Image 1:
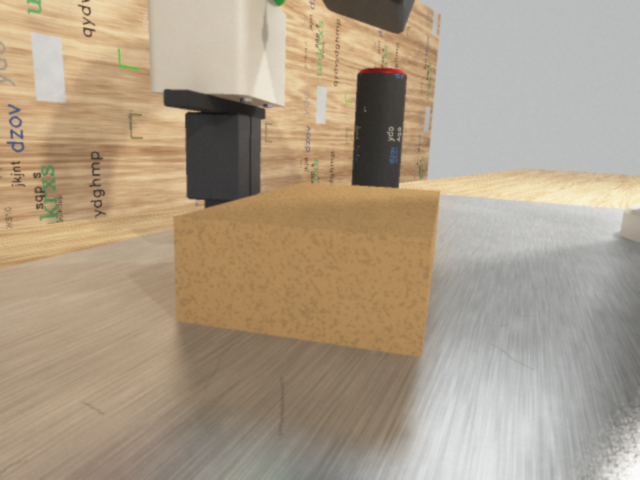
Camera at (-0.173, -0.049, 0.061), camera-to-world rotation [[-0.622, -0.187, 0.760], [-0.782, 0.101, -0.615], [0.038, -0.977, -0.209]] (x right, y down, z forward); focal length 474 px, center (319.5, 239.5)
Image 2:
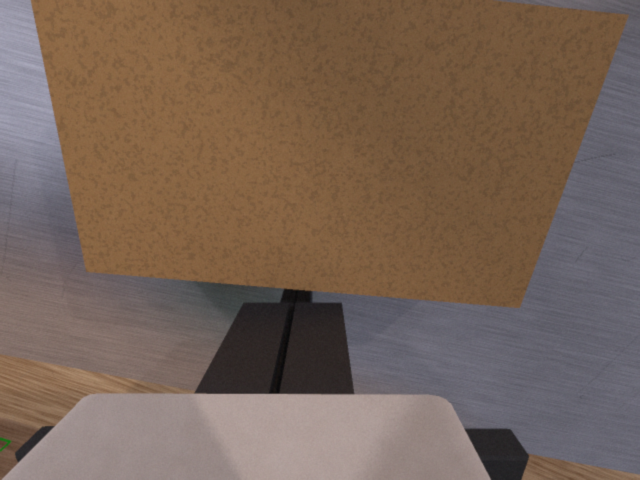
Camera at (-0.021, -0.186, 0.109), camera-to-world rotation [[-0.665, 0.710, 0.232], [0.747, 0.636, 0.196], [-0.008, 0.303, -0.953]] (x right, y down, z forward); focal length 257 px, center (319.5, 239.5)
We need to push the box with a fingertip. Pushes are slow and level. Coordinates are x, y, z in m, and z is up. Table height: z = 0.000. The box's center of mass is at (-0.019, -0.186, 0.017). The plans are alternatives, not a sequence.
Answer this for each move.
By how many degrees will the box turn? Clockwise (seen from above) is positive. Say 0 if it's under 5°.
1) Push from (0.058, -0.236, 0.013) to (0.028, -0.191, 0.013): -15
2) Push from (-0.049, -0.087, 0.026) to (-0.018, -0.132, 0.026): 8
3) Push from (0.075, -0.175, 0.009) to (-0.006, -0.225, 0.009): 36
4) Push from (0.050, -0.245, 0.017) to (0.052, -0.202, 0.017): -14
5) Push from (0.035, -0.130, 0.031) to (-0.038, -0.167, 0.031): -30
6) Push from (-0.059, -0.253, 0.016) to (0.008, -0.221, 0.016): -31
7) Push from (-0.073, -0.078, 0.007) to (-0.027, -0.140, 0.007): 6
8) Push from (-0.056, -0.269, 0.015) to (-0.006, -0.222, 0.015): -21
